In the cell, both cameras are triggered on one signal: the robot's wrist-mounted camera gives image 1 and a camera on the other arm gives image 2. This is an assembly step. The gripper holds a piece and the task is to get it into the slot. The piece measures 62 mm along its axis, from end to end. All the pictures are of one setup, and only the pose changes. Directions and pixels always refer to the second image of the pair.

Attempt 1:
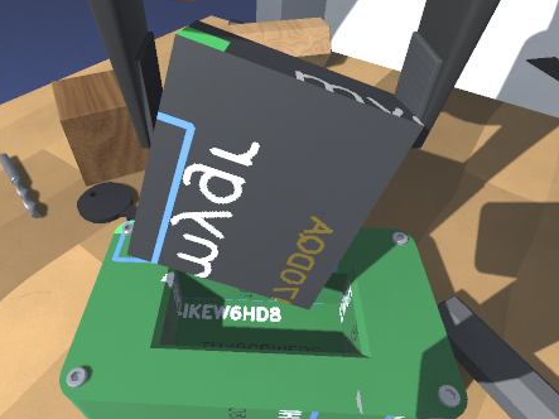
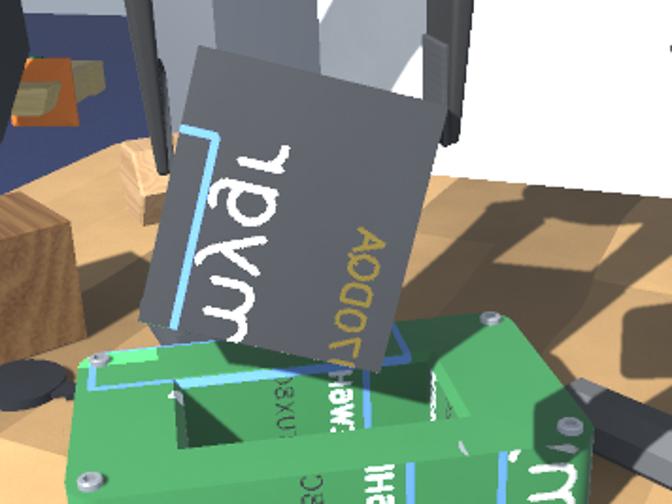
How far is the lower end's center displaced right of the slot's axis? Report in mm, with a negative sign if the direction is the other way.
-13
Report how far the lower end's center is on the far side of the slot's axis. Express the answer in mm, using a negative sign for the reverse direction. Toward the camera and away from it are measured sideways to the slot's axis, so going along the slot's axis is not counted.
7
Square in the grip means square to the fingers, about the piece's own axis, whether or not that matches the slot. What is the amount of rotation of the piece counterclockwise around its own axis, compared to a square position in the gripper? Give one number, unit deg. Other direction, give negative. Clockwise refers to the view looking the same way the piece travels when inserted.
-5
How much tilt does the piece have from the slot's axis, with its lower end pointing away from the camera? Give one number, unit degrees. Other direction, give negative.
-14
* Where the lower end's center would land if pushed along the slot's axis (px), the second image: (260, 385)

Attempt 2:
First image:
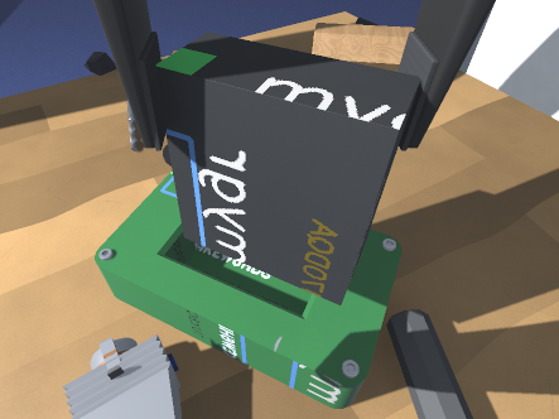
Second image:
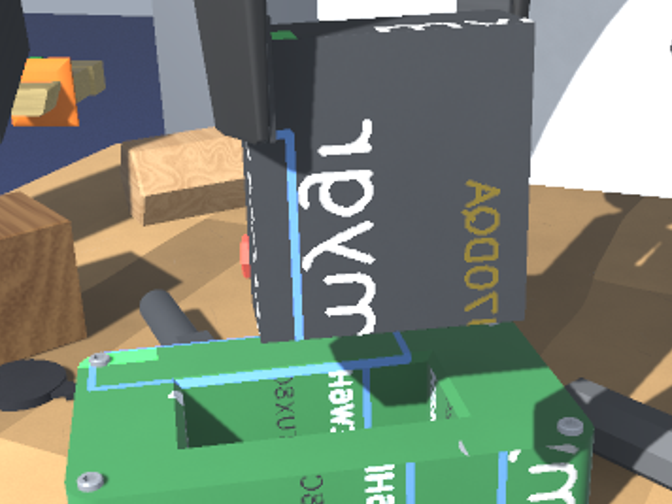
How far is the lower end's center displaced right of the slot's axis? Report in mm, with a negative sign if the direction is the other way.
16
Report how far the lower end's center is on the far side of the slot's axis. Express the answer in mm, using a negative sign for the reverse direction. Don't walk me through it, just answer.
-5
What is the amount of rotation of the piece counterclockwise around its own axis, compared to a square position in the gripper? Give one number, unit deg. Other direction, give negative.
-28
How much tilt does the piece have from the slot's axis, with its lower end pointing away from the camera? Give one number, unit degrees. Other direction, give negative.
-3
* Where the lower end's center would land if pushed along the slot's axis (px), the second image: (384, 405)

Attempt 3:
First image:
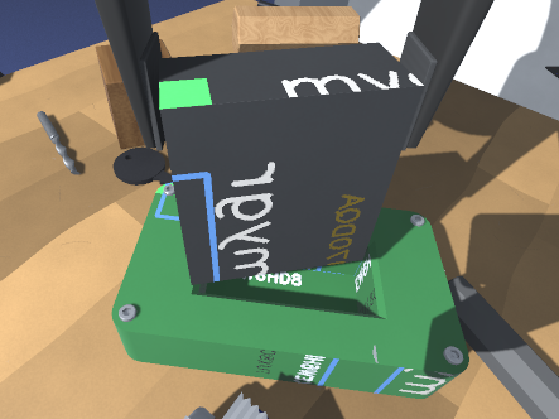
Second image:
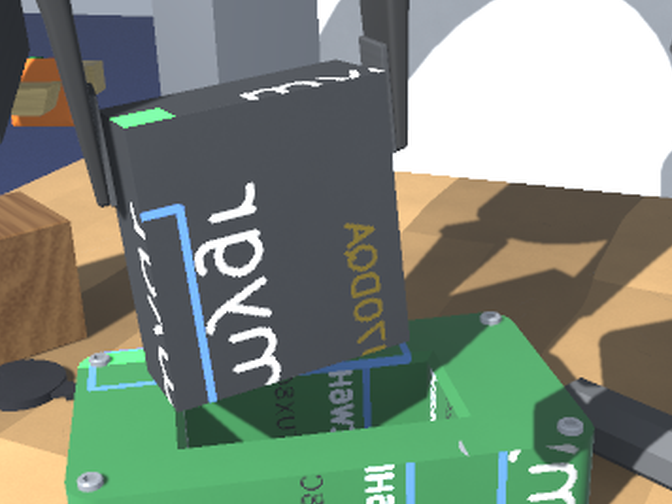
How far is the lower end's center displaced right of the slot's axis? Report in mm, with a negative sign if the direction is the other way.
-8
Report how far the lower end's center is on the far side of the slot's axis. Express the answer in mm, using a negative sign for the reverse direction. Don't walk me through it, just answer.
-1
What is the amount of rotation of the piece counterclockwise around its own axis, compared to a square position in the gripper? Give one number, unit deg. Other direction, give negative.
10
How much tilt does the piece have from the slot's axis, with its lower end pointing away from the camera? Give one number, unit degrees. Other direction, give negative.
-2
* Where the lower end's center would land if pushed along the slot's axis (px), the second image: (280, 400)

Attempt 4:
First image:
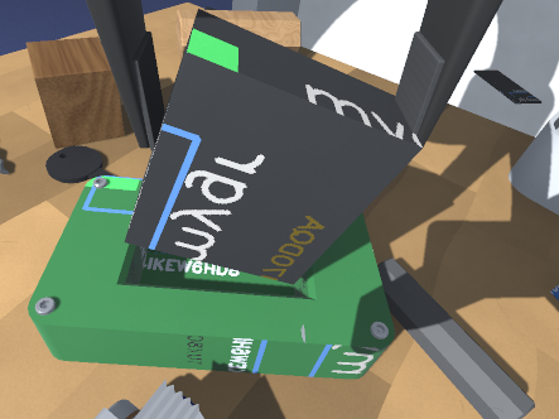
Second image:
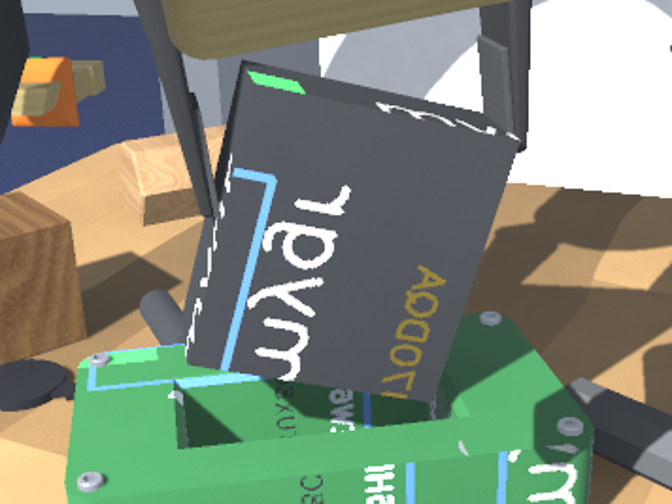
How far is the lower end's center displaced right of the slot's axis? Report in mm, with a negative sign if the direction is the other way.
-2
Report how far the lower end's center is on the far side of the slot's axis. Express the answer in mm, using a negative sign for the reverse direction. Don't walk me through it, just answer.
-2
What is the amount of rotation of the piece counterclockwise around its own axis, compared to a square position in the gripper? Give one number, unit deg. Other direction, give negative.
0
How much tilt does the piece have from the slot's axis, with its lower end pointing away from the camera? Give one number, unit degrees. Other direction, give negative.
-2
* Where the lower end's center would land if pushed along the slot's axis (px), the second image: (306, 401)

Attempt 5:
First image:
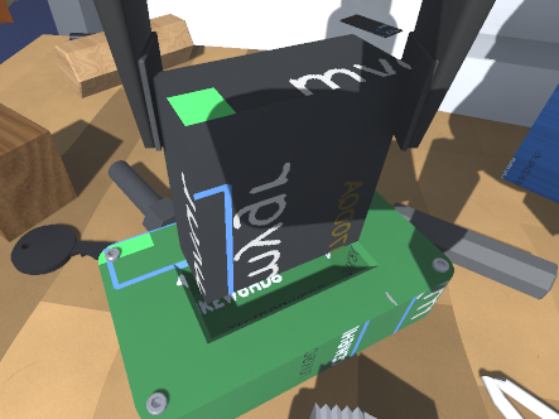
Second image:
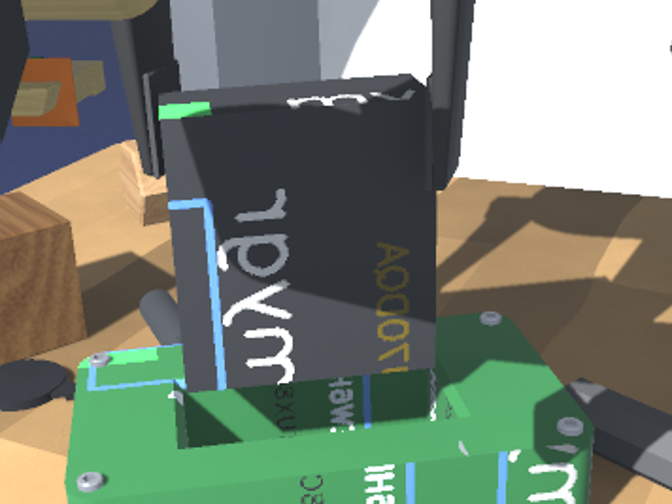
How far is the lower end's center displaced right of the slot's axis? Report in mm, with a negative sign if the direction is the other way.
-2
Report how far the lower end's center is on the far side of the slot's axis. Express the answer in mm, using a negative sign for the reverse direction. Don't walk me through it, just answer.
2
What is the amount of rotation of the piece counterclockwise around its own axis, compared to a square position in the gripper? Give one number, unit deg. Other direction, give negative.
26
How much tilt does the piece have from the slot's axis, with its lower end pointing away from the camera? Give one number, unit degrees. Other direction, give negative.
0
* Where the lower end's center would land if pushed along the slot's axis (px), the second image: (306, 392)
